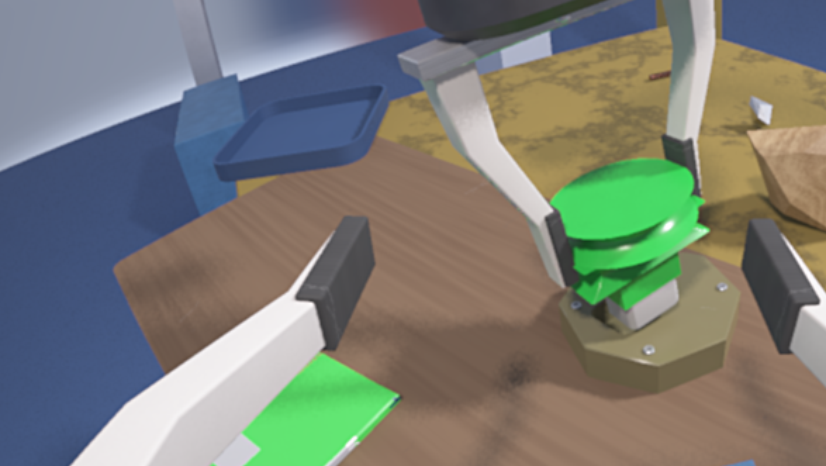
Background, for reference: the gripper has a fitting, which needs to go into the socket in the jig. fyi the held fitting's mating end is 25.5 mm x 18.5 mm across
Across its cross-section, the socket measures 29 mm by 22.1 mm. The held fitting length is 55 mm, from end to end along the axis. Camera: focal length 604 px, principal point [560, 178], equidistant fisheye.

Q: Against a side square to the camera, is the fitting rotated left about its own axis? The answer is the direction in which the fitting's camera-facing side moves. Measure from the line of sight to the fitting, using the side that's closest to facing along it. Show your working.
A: Across its tip, its midline runs from [621, 321] to [666, 291]
Square to the camera, that would run from [615, 312] to [672, 300]
So it's rolled about 31° right
Final answer: No

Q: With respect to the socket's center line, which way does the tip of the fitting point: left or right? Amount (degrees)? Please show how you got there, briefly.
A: Tip at [644, 306]
50 mm back along its center line: [622, 205]
If it were straight, that would be at [642, 203]
The difference has a component of 20.2 px left
At about 2.72 px/mm, that's 20.2 / 2.72 = 7.4 mm
Its tail end leans asin(7.4 / 50) = 9° that way, so its tip points right
Final answer: 9° right

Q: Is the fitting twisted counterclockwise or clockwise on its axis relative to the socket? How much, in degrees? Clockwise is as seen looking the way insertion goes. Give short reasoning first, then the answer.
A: Across its tip, its midline runs from [621, 321] to [666, 291]
Matched to the socket, that would run from [624, 323] to [662, 289]
So it's rolled about 11° clockwise
Final answer: 11° clockwise

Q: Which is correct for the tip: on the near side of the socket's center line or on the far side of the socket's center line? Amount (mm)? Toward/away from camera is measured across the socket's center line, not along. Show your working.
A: Tip at [644, 306], socket at [629, 306]
Gap along the axis ≈ 4.5 mm
Pushed straight in, it lands at [644, 314]
Its miss has a component of 8.3 px to the near side
Scale that way ≈ 1.57 px/mm
Offset = 8.3 / 1.57 = 5.3 mm
Final answer: 5.3 mm to the near side

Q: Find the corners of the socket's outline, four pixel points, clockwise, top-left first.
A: [587, 312], [633, 279], [671, 300], [626, 336]

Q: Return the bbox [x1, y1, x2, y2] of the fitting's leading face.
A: [608, 283, 680, 331]

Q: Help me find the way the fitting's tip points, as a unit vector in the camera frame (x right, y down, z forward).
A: [0.24, 0.86, 0.46]

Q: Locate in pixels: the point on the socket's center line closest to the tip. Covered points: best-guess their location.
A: [629, 298]
